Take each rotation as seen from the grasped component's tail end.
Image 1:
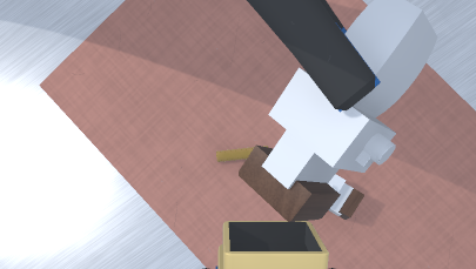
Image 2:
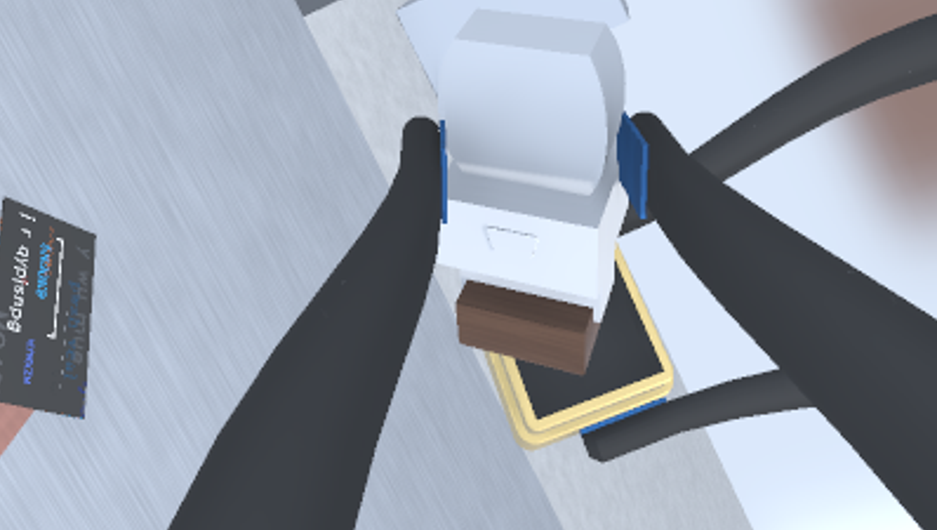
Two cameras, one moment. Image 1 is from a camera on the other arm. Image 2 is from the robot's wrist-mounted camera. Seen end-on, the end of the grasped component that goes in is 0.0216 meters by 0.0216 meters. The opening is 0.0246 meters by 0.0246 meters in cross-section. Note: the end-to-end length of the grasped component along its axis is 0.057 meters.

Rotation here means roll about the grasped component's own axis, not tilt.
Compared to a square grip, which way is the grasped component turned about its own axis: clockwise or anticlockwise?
clockwise
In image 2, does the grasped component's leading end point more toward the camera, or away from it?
away
